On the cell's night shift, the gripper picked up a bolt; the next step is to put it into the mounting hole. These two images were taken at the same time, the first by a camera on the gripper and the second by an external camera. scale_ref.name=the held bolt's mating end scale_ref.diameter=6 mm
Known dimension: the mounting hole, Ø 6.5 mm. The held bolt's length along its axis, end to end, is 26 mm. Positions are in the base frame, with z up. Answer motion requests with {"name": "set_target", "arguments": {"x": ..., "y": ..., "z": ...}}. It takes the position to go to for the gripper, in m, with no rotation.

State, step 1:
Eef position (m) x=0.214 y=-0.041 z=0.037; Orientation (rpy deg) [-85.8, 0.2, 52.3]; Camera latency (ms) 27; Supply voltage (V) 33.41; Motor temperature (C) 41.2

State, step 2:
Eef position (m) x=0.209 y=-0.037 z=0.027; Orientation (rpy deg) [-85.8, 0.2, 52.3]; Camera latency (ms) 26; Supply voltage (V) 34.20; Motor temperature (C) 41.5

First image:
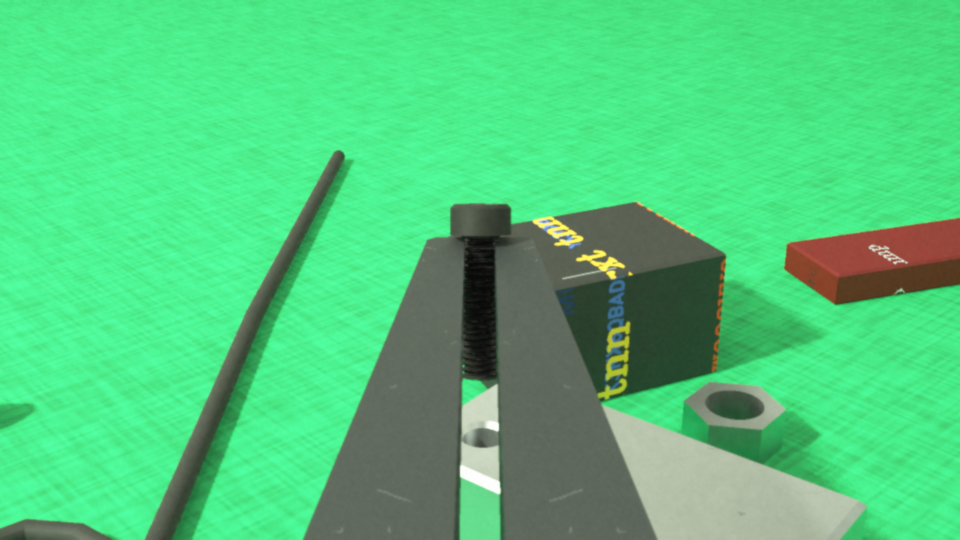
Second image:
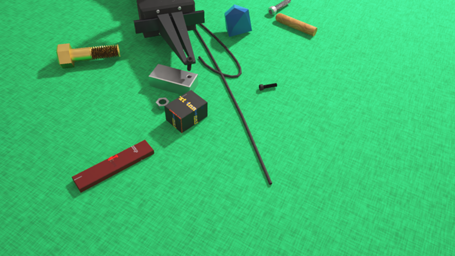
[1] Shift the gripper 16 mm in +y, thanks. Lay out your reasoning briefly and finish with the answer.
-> Now at x=0.209 y=-0.037 z=0.027
Move by x=0.000 y=0.016 z=0.000
x: 0.209 + 0.000 = 0.209
y: -0.037 + 0.016 = -0.021
z: 0.027 + 0.000 = 0.027
So: {"name": "set_target", "arguments": {"x": 0.209, "y": -0.021, "z": 0.027}}
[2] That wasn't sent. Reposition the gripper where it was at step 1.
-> {"name": "set_target", "arguments": {"x": 0.214, "y": -0.041, "z": 0.037}}
